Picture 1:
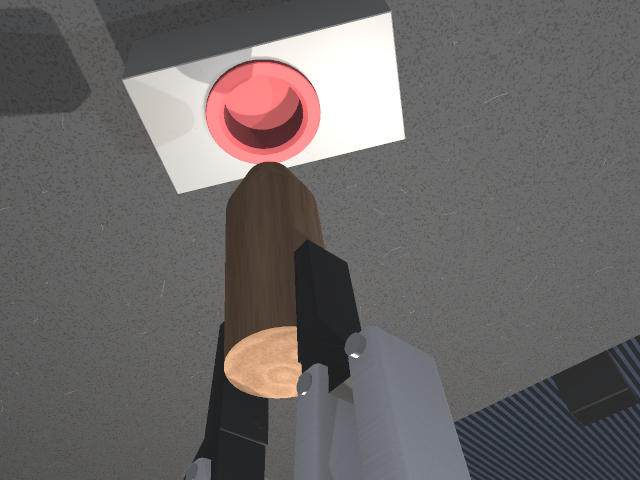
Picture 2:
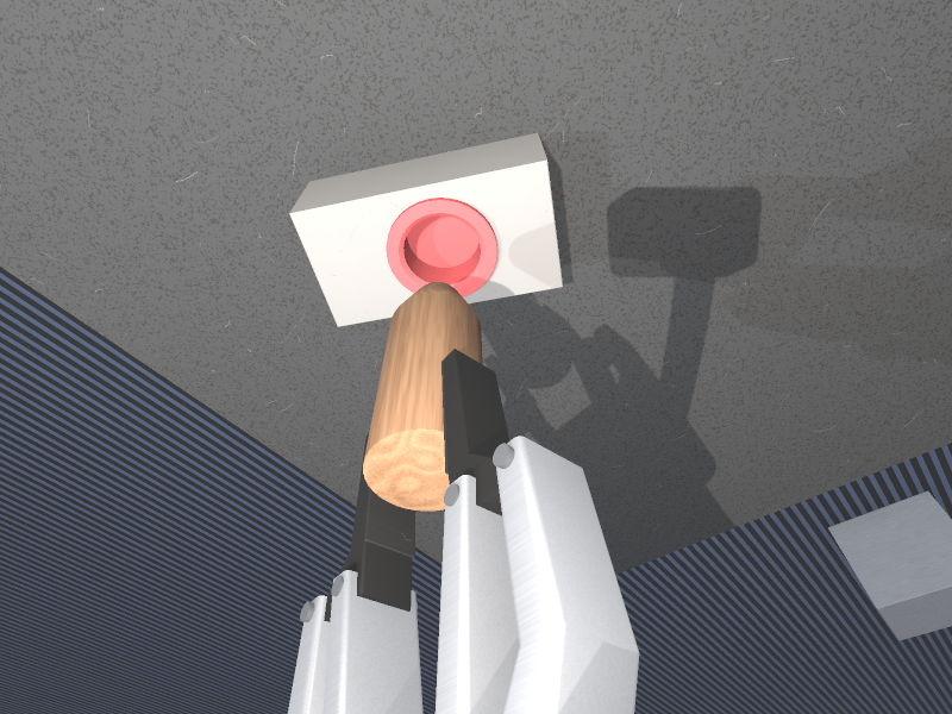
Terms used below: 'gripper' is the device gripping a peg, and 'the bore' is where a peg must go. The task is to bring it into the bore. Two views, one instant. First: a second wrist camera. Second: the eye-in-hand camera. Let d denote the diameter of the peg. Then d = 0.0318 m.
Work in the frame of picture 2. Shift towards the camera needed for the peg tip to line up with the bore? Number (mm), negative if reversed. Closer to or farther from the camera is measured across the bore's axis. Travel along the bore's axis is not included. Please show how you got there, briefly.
Picture 2: leading end at (437, 302), bore at (442, 253)
Picture 1: leading end at (269, 180), bore at (264, 117)
Let g be the gap along the axis, d the offset away from picture 2's camera, and s the offset to the right in picture 2
s ≈ 0.0 mm
In picture 2 it looks 18.0 mm out along the axis: 0.46 g + 0.89 d = 18.0
In picture 1 it looks 23.3 mm out along the axis: 0.49 g - 0.86 d - 0.1 s = 23.3
Solving: g = 43.5 mm, d = -2.3 mm
Final answer: -2.3
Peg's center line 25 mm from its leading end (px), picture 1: (273, 224)
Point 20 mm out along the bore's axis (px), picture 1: (266, 142)
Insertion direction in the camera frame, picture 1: [-0.12, -0.67, 0.73]
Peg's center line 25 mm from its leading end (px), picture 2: (434, 341)
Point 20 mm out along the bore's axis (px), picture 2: (440, 276)
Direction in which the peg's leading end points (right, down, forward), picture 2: [0.00, -0.60, 0.80]
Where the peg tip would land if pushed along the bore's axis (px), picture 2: (442, 249)
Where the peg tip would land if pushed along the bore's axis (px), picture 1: (263, 121)
